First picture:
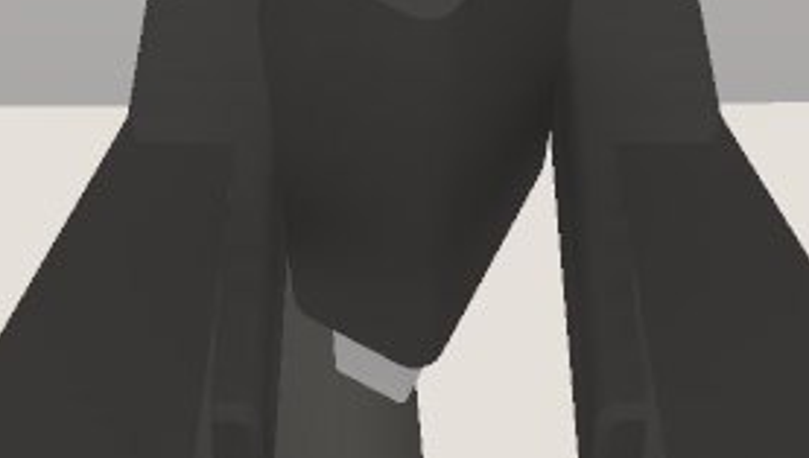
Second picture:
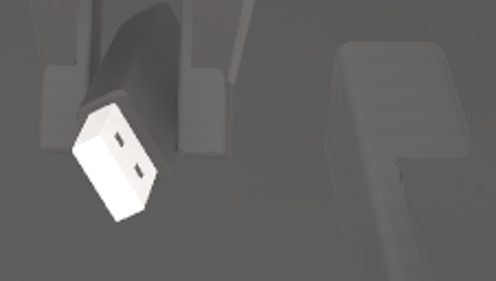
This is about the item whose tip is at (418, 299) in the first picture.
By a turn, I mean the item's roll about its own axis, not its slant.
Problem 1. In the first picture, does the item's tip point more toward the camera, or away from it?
Away
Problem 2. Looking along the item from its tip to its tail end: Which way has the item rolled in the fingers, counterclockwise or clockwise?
Counterclockwise
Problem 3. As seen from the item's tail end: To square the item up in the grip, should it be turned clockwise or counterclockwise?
Counterclockwise
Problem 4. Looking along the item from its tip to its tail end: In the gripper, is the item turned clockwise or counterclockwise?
Counterclockwise
